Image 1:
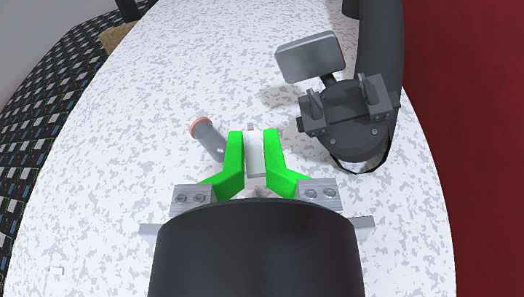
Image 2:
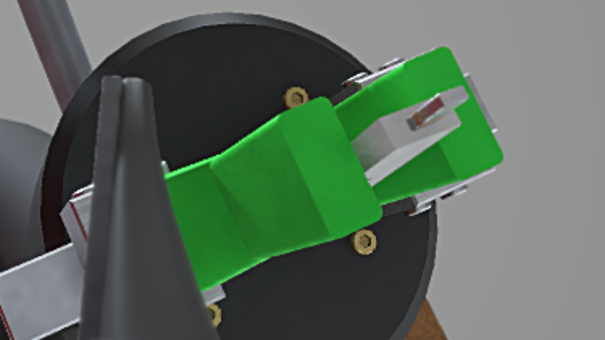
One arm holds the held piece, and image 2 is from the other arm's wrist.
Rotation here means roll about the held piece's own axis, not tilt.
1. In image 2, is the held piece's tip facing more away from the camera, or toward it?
toward
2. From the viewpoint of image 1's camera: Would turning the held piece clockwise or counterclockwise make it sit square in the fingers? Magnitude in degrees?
clockwise, 1.8°
